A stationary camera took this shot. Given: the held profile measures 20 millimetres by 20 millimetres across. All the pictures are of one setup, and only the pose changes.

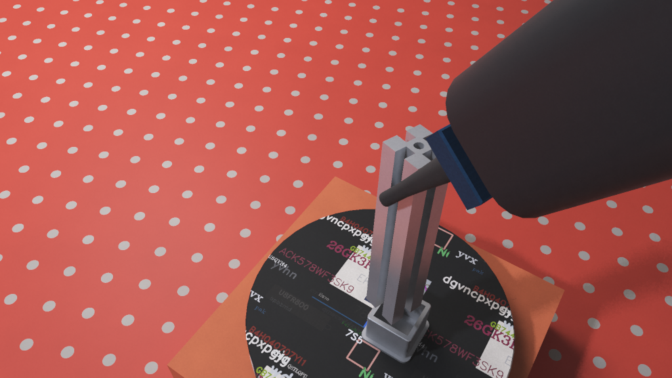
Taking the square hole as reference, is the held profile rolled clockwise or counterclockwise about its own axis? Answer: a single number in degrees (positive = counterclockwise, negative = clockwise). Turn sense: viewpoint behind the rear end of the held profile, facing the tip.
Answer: -20
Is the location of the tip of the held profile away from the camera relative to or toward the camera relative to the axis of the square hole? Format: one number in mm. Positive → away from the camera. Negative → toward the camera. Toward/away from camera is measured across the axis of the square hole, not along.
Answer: -2.9
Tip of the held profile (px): [393, 301]
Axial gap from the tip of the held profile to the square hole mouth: 12.7 mm

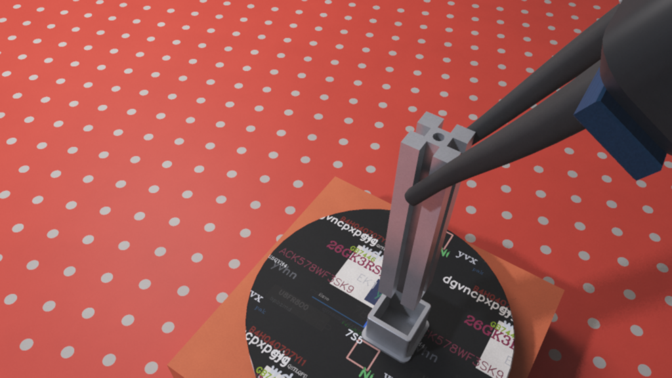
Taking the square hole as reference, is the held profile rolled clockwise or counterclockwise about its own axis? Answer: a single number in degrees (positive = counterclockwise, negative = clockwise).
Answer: 0
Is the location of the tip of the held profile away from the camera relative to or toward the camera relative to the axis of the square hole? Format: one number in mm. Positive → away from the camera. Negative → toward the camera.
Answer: 0.0
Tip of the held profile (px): [405, 286]
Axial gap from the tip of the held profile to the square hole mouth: 25.3 mm

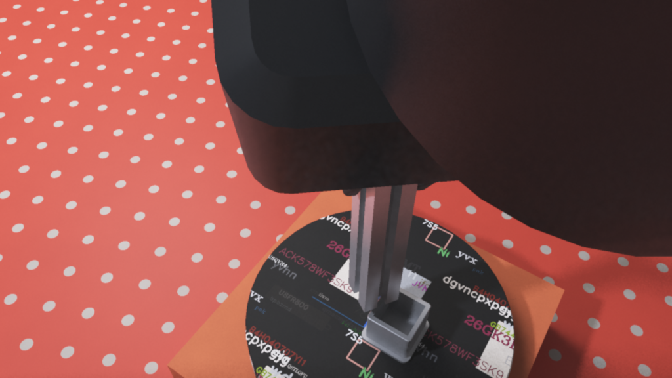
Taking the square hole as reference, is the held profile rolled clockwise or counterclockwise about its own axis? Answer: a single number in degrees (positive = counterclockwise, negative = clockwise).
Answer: -33
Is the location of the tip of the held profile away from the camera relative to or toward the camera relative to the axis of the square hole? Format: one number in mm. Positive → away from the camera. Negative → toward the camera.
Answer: 6.1
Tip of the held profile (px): [372, 291]
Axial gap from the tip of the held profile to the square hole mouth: 4.5 mm

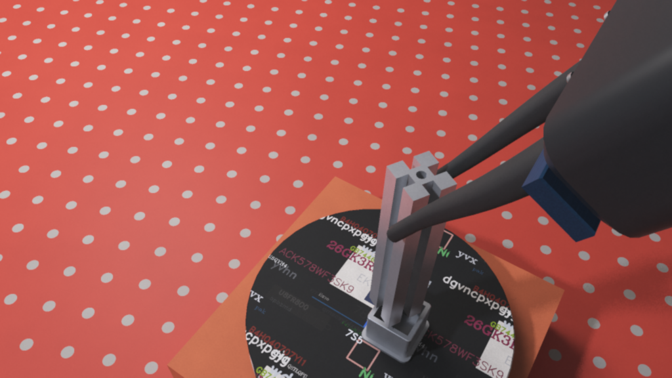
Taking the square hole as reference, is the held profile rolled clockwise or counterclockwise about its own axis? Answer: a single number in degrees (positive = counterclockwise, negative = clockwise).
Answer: -30
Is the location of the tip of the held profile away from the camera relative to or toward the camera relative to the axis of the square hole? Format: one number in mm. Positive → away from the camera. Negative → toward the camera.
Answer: 1.2
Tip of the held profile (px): [394, 304]
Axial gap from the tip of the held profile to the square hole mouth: 2.9 mm

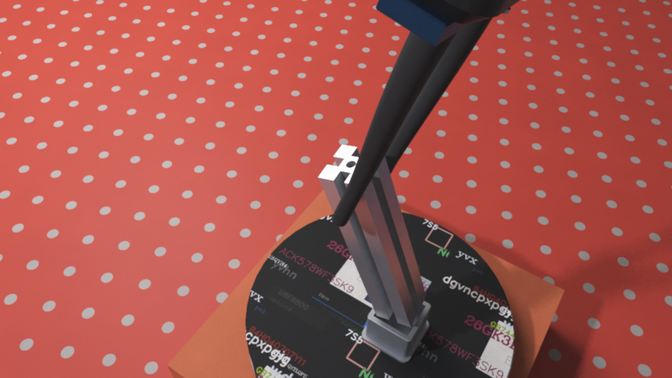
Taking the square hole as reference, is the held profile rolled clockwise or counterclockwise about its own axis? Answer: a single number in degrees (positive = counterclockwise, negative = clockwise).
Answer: 3
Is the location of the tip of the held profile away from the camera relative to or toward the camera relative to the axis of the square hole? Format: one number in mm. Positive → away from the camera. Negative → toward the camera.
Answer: -0.1
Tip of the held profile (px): [401, 305]
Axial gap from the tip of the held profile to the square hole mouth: 5.8 mm
